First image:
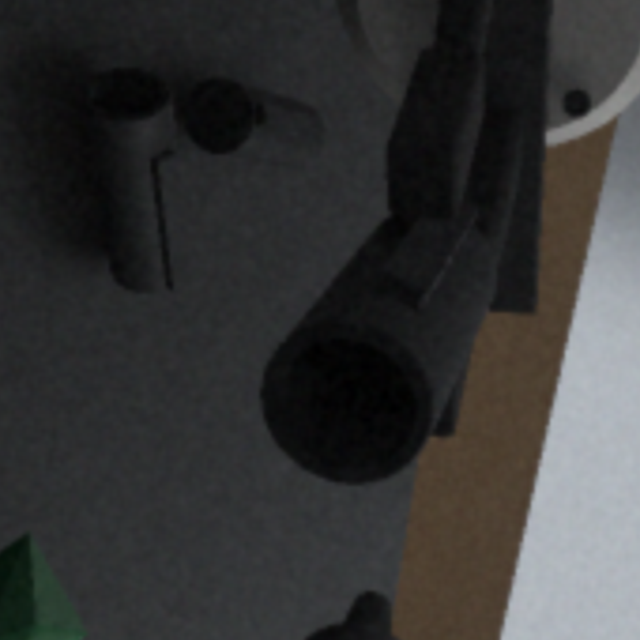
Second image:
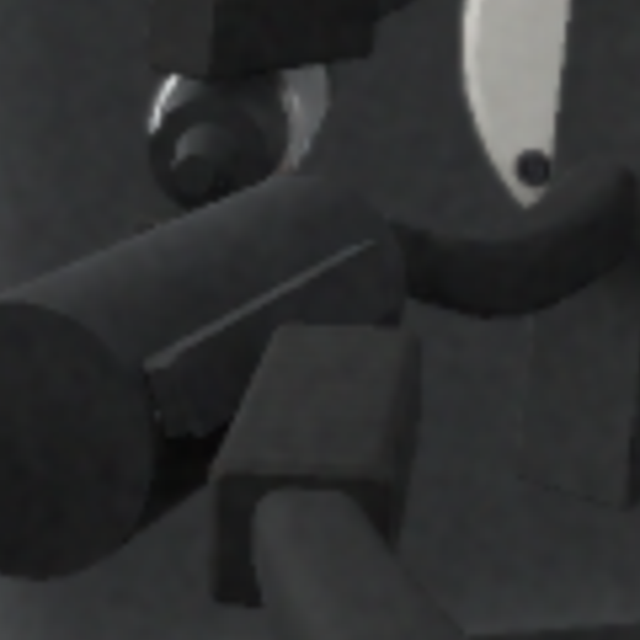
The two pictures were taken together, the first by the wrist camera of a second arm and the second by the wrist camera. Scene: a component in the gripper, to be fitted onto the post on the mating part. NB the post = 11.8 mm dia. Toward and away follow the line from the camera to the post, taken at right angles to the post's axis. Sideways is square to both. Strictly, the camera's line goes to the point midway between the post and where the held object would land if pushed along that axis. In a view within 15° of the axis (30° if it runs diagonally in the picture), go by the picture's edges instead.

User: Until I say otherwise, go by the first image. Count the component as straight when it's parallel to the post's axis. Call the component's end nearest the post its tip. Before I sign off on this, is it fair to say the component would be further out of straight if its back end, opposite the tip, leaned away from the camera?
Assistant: Yes

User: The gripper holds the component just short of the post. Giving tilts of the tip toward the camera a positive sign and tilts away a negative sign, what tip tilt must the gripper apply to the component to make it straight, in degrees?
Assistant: -14°

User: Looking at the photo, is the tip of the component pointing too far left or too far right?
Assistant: It's pointing too far left.

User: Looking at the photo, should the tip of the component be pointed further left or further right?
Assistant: It should be pointed further right.

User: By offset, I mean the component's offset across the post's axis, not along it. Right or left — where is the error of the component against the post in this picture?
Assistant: Left

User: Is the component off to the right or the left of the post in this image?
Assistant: The left

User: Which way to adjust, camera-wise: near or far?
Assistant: Far.
